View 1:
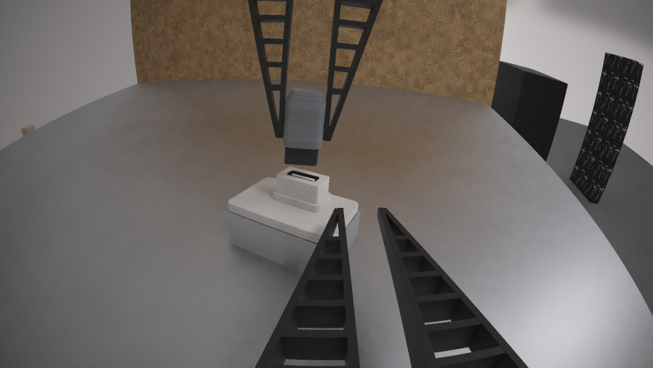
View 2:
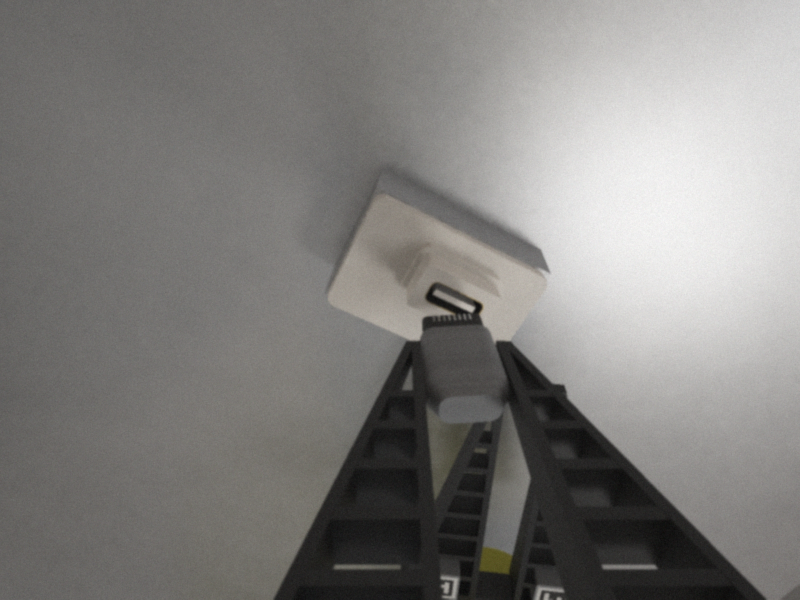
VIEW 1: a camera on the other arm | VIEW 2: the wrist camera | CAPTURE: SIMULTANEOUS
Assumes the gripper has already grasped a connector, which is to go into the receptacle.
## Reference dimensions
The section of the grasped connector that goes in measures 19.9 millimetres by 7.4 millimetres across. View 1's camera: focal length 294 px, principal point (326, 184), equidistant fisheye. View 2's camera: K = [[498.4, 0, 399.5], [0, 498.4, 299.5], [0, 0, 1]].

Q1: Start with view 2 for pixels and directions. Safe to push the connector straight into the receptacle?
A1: Not yet. Twist the connector 30° clockwise, as seen from its rear end. Move the connector 2 mm right and 3 mm towards the camera. Then guide it straight in.
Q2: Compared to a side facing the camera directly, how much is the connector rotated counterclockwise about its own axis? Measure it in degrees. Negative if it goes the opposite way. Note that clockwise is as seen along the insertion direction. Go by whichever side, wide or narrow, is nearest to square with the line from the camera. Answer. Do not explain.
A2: -11
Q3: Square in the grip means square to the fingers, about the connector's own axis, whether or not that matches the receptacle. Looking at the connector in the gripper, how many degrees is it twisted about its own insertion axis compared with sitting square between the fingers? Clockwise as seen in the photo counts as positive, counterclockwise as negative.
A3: -3°
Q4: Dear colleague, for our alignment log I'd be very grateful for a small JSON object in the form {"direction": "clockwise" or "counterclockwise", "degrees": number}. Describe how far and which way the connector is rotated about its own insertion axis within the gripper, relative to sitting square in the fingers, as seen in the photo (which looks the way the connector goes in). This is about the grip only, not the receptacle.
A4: {"direction": "counterclockwise", "degrees": 3}
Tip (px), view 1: (300, 162)
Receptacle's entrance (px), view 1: (302, 175)
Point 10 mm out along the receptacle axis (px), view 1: (303, 161)
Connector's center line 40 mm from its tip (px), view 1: (306, 97)
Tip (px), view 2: (451, 323)
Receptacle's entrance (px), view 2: (454, 302)
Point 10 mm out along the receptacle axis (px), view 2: (457, 315)
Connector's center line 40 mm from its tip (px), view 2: (468, 398)
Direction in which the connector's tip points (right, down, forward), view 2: [-0.02, -0.46, 0.89]
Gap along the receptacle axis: 10 mm
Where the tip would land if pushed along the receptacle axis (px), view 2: (448, 310)
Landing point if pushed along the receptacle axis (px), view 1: (299, 177)
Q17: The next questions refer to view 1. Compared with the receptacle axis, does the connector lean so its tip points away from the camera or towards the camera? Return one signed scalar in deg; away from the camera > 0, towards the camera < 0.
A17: +1
